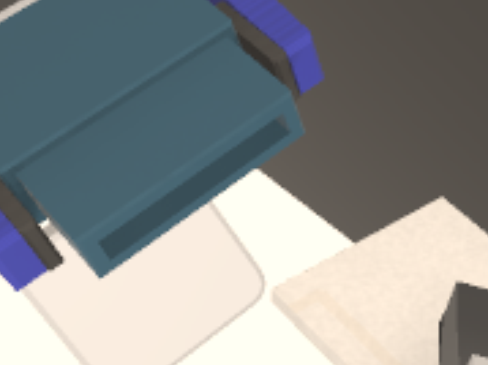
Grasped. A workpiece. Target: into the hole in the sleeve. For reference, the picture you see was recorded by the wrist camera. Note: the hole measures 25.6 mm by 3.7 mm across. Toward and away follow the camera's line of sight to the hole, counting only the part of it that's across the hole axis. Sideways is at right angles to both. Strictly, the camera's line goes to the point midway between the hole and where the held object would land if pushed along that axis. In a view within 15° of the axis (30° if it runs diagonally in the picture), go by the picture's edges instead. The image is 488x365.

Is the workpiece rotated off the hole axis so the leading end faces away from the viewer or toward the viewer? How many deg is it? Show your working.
If it were straight, the workpiece would be seen about 57° from end-on
It's seen about 57° from end-on
Its tail end leans 57 - 57 = 0°
Answer: 0°

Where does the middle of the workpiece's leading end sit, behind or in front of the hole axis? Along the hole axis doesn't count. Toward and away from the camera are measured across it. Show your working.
Leading end at [360, 246], hole at [199, 184]
Gap along the axis ≈ 18.5 mm
Pushed straight in, it lands at [264, 159]
Its miss has a component of 28.0 px away from the viewer
Scale that way ≈ 5.59 px/mm
Offset = 28.0 / 5.59 = 5.0 mm
Answer: Behind

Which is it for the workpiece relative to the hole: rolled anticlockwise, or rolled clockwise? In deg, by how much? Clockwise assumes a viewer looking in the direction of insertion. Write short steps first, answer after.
Across its leading end, its midline runs from [270, 294] to [440, 202]
Matched to the hole, that would run from [274, 312] to [439, 184]
So it's rolled about 15° clockwise
Answer: Clockwise, 15°

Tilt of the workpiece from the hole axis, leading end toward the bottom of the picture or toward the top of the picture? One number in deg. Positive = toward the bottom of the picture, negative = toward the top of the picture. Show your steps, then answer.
Leading end at [360, 246]
10 mm back along its center line: [417, 298]
If it were straight, that would be at [417, 298]
The difference has a component of 0.0 px toward the top of the picture
At about 9.31 px/mm, that's 0.0 / 9.31 = 0.0 mm
Its tail end leans asin(0.0 / 10) = 0° that way
Answer: 0
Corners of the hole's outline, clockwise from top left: [97, 242], [283, 112], [290, 133], [110, 260]
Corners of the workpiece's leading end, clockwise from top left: [270, 288], [441, 195], [439, 208], [270, 301]
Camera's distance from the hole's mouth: 12.9 cm
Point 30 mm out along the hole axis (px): [360, 343]
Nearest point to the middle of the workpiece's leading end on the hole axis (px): [293, 278]
